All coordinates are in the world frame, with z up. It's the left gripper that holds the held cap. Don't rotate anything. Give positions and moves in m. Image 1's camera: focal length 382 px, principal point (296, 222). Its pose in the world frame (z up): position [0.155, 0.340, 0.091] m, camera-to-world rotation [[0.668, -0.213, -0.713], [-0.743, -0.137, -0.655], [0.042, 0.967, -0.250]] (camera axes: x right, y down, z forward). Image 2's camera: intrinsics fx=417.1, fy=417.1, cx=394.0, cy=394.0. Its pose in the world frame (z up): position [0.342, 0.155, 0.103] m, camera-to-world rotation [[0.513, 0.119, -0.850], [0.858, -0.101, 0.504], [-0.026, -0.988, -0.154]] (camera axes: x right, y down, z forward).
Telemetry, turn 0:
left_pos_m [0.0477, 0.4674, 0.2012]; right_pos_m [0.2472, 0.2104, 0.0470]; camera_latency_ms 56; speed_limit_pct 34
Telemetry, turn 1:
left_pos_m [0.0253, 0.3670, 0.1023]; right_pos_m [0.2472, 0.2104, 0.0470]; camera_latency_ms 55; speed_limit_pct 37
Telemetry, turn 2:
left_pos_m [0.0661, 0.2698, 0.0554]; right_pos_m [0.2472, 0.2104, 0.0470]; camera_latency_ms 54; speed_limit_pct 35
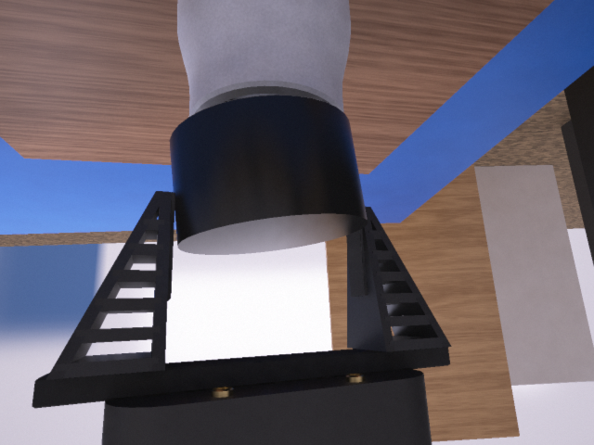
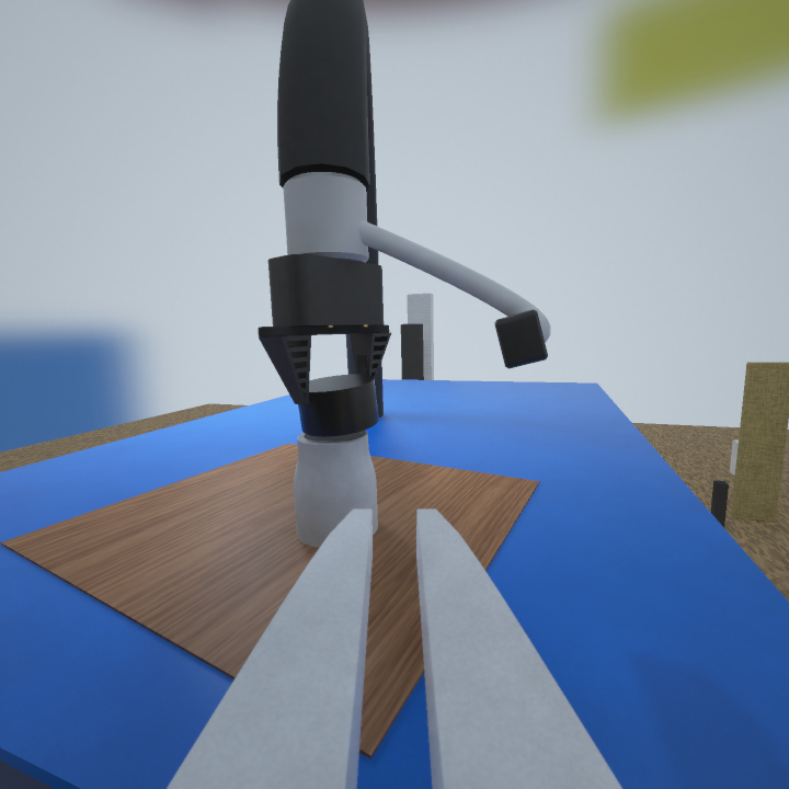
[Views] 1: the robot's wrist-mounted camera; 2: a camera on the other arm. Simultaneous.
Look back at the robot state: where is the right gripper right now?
[0.2472, 0.2104, 0.0470]
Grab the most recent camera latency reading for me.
54 ms
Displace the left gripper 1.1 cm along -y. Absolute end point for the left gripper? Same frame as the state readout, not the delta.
[0.0661, 0.2588, 0.0554]
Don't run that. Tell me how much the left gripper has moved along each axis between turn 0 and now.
[0.0184, -0.1976, -0.1458]
